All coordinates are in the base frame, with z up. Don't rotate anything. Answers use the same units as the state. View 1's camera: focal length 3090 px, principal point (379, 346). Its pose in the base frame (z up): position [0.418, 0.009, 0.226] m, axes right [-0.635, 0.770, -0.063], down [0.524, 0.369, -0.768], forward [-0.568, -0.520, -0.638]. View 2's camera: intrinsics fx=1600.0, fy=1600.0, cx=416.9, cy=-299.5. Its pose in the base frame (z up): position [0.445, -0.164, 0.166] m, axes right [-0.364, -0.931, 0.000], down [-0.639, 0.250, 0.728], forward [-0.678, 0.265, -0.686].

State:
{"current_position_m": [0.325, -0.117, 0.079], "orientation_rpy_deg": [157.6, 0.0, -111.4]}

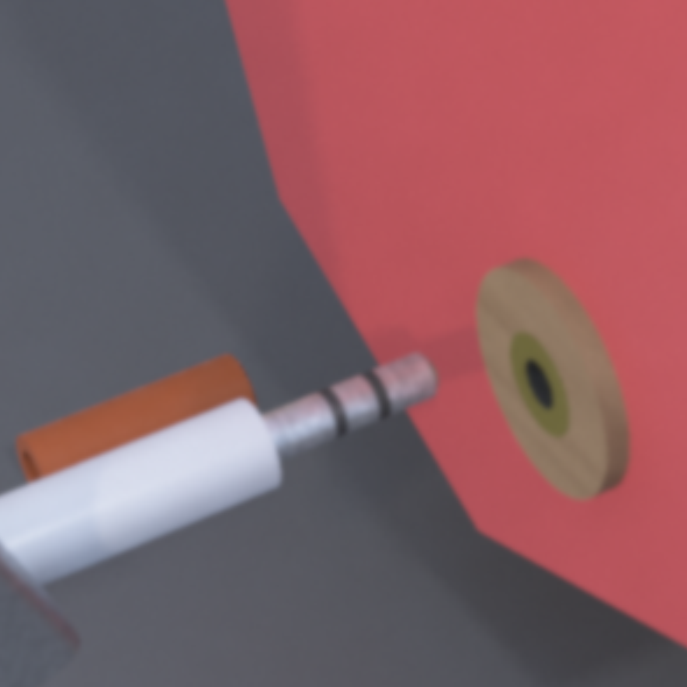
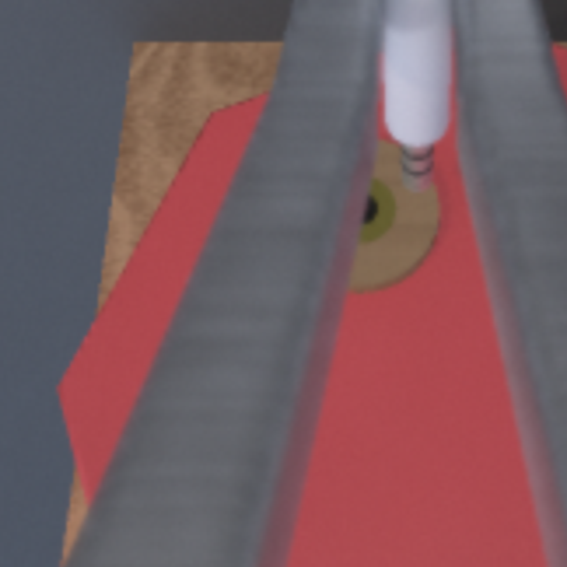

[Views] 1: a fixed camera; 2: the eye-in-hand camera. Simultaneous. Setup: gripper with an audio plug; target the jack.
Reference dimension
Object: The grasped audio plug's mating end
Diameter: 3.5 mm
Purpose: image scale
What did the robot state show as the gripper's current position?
[0.325, -0.117, 0.079]
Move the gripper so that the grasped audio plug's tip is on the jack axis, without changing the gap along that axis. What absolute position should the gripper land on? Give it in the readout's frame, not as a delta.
[0.327, -0.111, 0.080]
